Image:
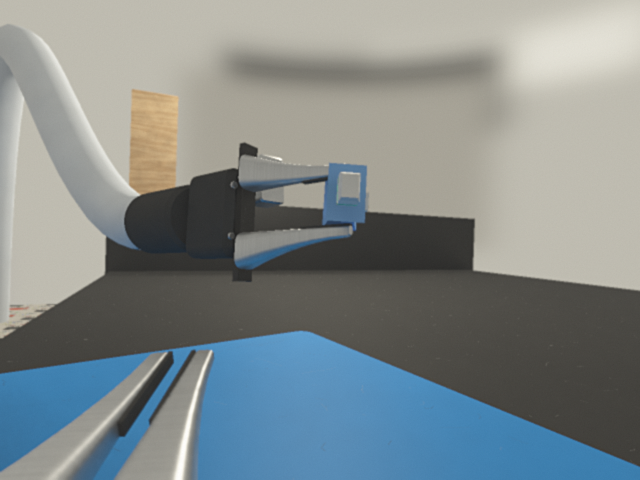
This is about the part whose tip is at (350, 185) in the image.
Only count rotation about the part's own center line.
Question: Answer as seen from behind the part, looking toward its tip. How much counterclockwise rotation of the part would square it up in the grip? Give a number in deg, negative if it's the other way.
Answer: -2

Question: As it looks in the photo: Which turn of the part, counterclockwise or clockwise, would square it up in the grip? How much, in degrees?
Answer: counterclockwise, 2°
